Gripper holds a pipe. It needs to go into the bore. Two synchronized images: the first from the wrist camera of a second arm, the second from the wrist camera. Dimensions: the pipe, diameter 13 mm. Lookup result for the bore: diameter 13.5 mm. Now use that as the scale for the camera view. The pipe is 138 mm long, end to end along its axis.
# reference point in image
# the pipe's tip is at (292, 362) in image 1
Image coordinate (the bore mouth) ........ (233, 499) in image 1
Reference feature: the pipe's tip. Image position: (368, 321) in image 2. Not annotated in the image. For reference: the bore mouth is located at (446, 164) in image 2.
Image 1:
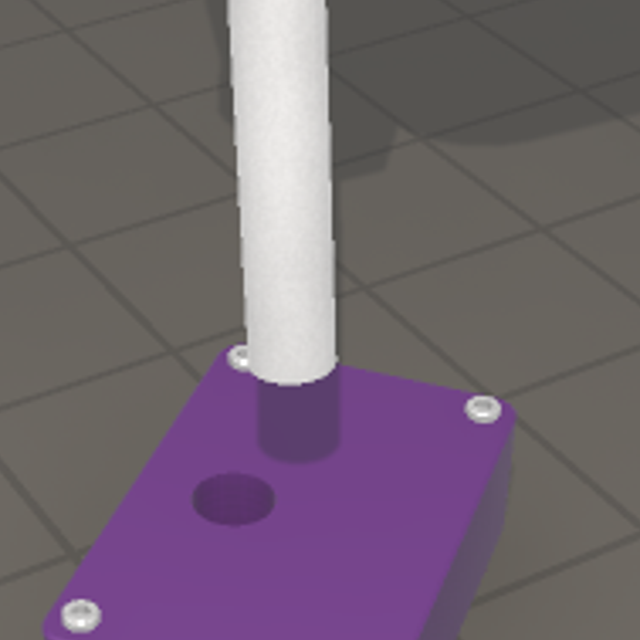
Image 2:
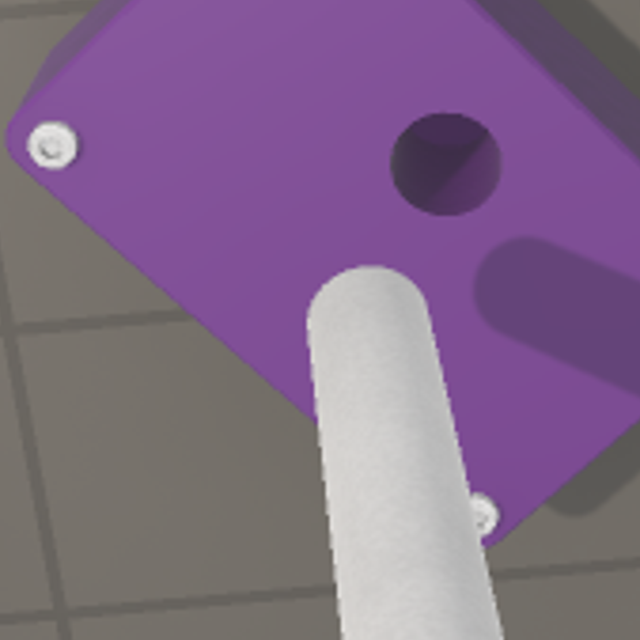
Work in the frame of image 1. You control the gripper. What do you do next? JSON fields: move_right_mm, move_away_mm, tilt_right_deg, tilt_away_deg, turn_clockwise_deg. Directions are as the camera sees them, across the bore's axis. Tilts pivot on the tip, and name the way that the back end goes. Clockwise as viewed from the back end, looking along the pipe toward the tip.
{"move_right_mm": -8.6, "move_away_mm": 4.5, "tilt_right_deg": 4, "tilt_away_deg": -7, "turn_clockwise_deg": 0}
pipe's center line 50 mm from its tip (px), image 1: (278, 36)
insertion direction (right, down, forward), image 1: [0.01, 0.76, 0.64]
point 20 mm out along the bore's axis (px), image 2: (442, 234)
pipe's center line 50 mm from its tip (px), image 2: (412, 580)
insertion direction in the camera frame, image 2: [-0.02, -0.32, 0.95]
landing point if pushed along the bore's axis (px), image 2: (381, 208)
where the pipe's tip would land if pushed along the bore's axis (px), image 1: (287, 518)
